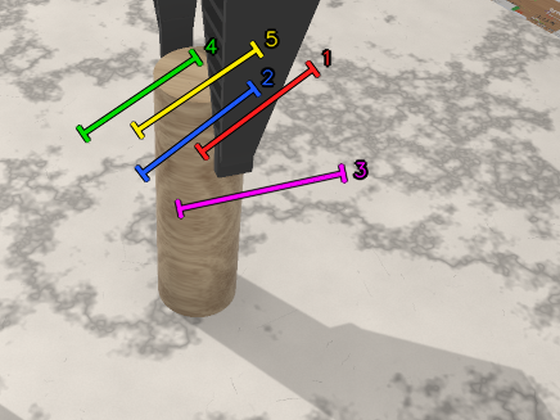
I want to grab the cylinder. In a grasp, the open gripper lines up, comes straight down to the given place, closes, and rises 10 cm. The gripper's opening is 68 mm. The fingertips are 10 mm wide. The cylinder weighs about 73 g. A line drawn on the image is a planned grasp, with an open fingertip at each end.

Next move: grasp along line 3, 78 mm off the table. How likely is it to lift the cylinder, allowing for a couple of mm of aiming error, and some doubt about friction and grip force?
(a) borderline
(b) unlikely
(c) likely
b
